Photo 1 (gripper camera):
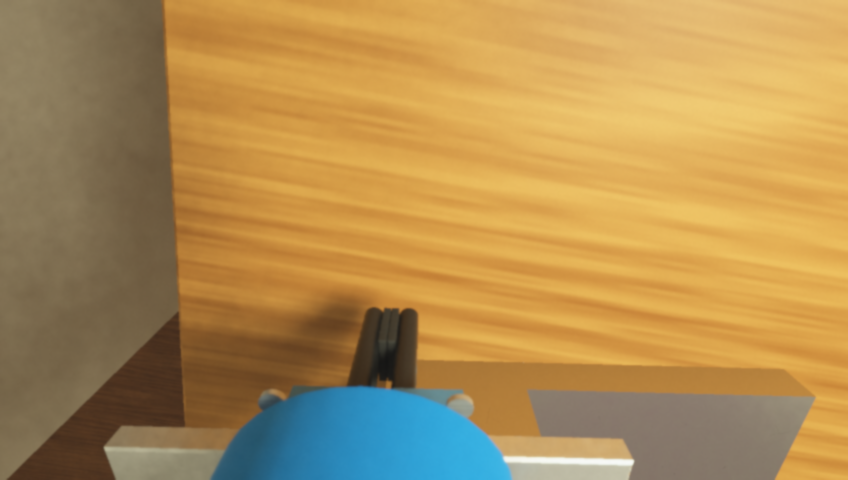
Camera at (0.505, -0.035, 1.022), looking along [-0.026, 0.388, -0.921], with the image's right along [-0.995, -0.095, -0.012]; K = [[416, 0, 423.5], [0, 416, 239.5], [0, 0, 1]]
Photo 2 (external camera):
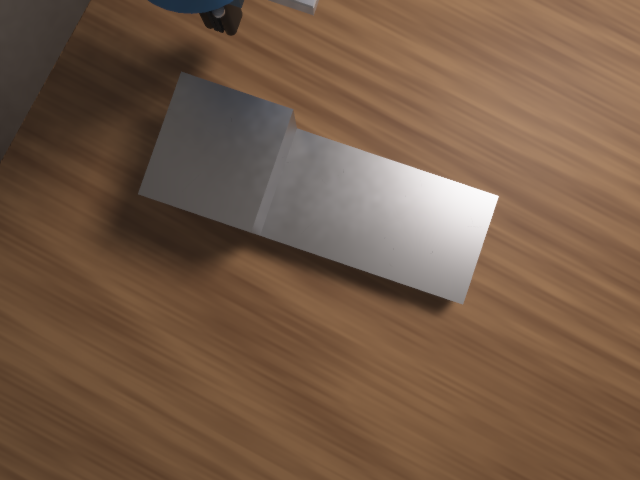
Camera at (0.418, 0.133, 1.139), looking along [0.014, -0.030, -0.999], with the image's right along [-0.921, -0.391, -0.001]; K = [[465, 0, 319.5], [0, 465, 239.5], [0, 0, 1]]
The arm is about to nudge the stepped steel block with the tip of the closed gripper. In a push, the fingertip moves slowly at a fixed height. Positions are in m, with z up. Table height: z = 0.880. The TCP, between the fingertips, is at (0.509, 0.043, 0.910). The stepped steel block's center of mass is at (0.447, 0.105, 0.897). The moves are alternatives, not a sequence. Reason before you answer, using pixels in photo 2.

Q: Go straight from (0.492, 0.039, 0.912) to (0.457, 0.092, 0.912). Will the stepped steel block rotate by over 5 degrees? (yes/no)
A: Center of mass: (290, 185)
Path: (258, 22) to (280, 148)
Looking along the push, its line passes 0.001 m right of the center of mass.
That leaves almost no lever to turn it.
Answer: no

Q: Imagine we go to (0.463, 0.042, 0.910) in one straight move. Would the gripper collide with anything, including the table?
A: Path of the gripper's tip: (223, 18) to (309, 51)
Height above the table: 0.030 m to 0.030 m
Nothing is in the way.
Answer: No

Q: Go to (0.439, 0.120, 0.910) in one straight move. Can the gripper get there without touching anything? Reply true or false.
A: Path of the gripper's tip: (223, 18) to (291, 215)
Height above the table: 0.030 m to 0.030 m
After 0.039 m, a finger hits the stepped steel block at (248, 95).
Answer: false

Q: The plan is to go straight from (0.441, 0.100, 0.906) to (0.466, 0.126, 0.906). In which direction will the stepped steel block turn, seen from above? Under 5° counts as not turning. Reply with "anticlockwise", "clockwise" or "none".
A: Center of mass: (290, 185)
Path: (305, 177) to (239, 206)
Looking along the push, its line passes 0.001 m left of the center of mass.
That leaves almost no lever to turn it.
Answer: none

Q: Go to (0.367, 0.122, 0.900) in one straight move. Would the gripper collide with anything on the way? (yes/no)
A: Path of the gripper's tip: (223, 18) to (420, 275)
Height above the table: 0.030 m to 0.020 m
After 0.055 m, a finger hits the stepped steel block at (293, 112).
Answer: yes
